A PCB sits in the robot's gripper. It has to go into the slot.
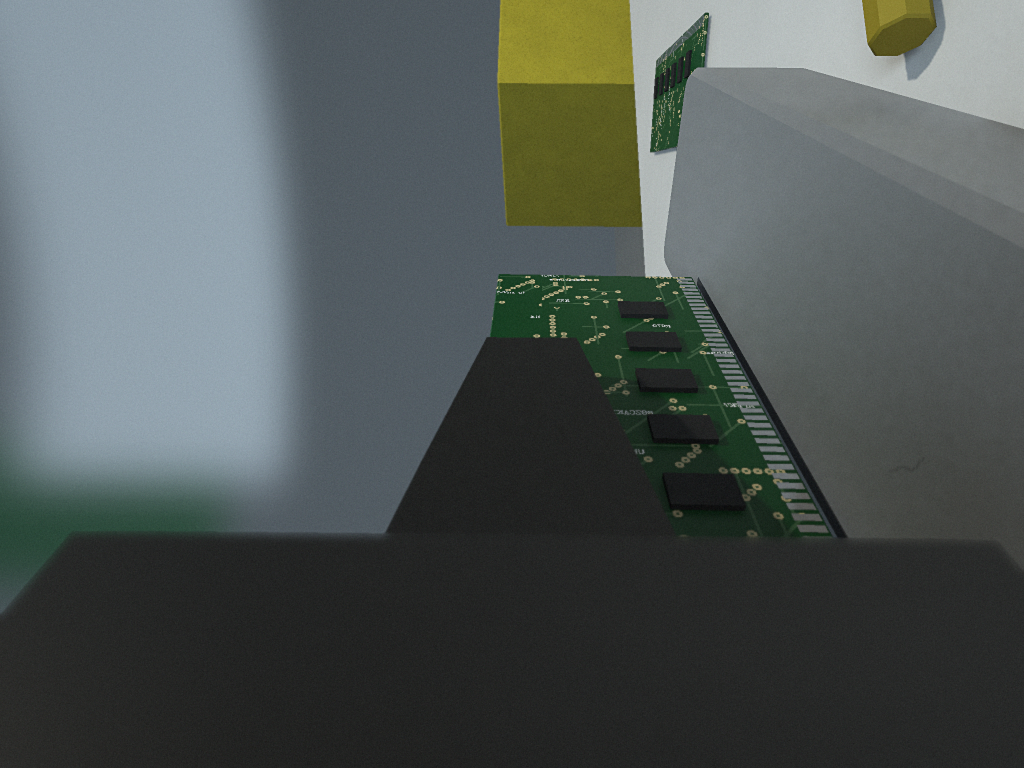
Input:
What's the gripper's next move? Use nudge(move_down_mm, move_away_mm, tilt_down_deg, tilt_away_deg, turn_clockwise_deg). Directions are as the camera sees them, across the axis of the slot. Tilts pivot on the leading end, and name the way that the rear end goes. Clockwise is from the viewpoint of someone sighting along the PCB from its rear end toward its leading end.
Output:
nudge(0.1, 0.0, 0, 0, 0)
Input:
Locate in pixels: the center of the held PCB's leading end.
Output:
(752, 392)
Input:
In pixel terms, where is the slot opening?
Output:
(760, 392)
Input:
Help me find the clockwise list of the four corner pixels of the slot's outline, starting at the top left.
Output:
(700, 280), (899, 626), (893, 638), (698, 287)
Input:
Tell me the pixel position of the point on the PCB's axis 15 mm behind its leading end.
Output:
(665, 390)
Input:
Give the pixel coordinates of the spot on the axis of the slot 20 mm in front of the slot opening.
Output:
(645, 391)
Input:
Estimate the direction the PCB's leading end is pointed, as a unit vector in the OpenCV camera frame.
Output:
[1.00, 0.02, -0.01]
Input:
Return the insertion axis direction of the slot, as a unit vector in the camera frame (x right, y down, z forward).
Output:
[1.00, 0.01, -0.01]
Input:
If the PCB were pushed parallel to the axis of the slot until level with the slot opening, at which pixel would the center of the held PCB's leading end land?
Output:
(760, 392)
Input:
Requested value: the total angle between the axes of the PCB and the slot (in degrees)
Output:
0
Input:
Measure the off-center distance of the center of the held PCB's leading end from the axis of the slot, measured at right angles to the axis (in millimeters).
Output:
0
